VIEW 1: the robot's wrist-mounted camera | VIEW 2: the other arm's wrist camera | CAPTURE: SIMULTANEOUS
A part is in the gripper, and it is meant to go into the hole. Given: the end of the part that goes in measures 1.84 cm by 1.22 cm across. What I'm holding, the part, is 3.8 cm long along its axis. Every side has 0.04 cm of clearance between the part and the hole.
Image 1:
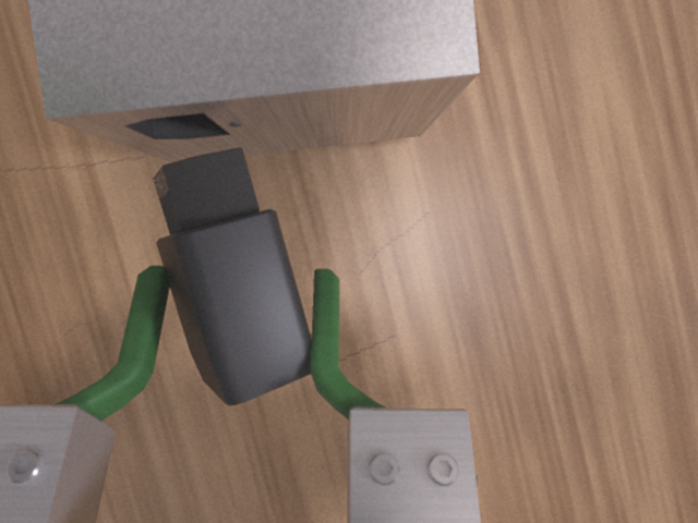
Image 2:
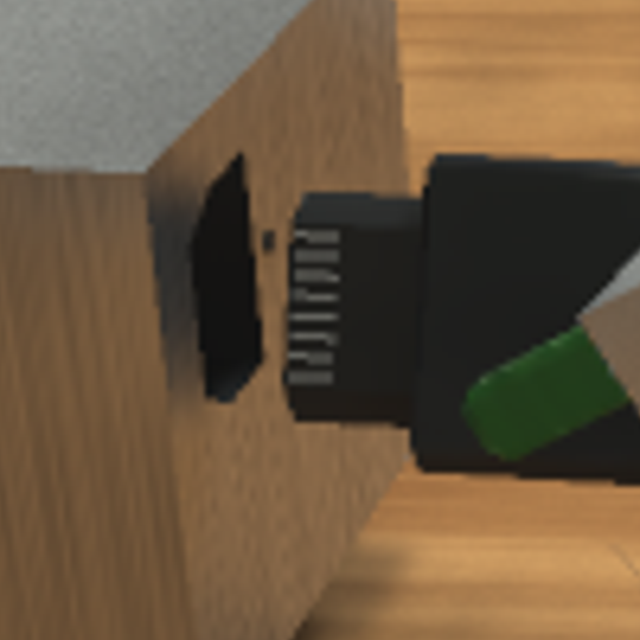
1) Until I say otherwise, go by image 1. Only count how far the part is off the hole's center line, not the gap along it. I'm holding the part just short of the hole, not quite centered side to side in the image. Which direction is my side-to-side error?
Rightward.
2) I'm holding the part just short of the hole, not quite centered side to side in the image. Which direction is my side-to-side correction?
Leftward.
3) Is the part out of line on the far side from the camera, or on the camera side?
On the far side from the camera, 1.2 mm.
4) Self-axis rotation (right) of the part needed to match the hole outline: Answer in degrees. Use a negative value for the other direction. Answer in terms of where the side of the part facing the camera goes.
-26
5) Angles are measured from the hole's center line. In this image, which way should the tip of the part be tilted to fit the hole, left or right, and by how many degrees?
Right, 9 degrees
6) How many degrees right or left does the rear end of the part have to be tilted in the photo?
9° left.
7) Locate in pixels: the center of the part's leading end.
(193, 164)
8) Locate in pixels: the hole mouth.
(179, 129)
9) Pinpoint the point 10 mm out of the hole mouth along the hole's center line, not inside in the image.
(187, 189)
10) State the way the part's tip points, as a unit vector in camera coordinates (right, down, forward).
[-0.25, -0.96, -0.12]
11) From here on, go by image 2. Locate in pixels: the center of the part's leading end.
(300, 305)
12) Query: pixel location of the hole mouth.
(226, 289)
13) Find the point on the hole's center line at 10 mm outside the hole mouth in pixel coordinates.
(344, 298)
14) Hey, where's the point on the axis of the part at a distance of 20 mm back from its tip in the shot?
(549, 319)
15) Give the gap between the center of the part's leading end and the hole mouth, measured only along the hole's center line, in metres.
0.0057 m
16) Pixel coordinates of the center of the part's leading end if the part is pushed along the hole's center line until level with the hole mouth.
(233, 300)
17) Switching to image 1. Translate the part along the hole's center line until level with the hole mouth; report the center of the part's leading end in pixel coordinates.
(189, 130)
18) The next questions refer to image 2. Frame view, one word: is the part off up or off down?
down
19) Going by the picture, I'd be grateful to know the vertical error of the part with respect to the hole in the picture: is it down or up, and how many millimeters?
Down, 0.9 mm
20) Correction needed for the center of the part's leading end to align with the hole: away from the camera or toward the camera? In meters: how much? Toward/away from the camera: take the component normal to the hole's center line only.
toward, 0.0017 m
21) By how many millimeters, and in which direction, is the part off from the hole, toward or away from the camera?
1.7 mm away from the camera
